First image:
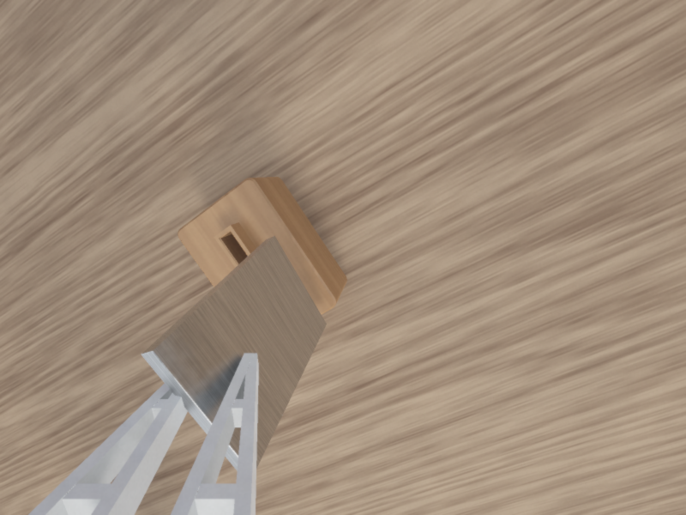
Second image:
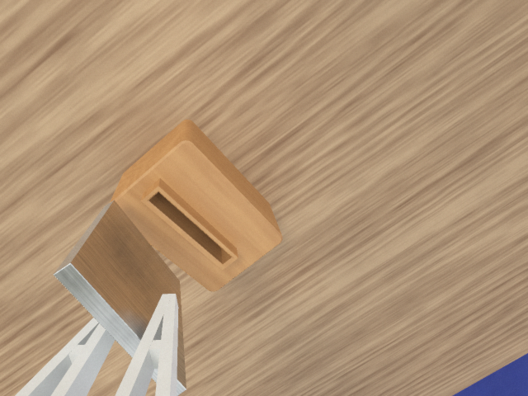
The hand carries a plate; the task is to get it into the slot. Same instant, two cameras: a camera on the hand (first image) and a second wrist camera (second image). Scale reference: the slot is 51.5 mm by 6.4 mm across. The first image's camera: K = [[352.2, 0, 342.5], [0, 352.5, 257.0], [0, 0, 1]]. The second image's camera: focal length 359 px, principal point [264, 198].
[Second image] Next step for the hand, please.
Swing the plate's back end 15° away from the camera, pivoting on its tip. Twist it 9° counterclockwise, as seen from its back end. Shift the plate 21.8 mm right and 7.1 mm toward the camera. Then push it straight in.
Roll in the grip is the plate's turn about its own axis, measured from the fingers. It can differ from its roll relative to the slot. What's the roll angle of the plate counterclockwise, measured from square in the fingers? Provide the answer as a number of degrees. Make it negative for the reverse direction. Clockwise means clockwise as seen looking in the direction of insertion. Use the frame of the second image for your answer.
27
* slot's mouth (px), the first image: [255, 278]
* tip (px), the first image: [297, 283]
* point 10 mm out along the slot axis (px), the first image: [247, 285]
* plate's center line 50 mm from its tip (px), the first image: [244, 357]
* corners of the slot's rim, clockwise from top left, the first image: [220, 238], [229, 231], [290, 318], [280, 324]
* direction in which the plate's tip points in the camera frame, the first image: [0.26, -0.45, 0.85]
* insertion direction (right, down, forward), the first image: [0.16, -0.24, 0.96]
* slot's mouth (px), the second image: [192, 231]
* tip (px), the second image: [144, 245]
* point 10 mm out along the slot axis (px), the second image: [192, 242]
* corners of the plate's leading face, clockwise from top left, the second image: [104, 206], [114, 199], [179, 280], [171, 286]
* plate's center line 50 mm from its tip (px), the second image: [134, 293]
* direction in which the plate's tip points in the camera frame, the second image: [-0.25, -0.21, 0.95]
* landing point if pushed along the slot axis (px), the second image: [145, 239]
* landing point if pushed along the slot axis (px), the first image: [300, 280]
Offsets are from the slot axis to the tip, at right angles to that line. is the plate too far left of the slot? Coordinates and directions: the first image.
no
